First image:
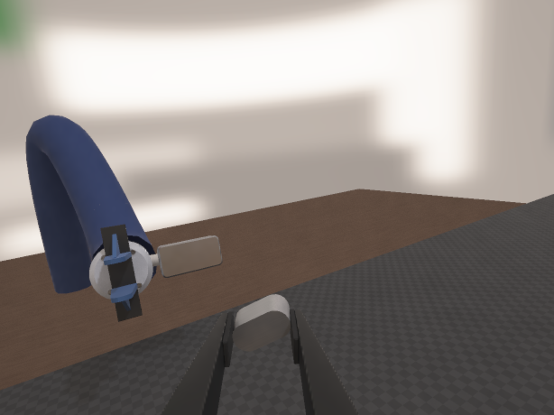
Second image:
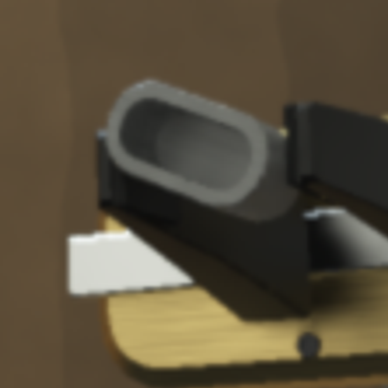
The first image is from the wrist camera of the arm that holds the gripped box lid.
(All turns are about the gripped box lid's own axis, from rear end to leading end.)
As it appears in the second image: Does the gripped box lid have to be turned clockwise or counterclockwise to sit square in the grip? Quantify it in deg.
Counterclockwise, 26.3°
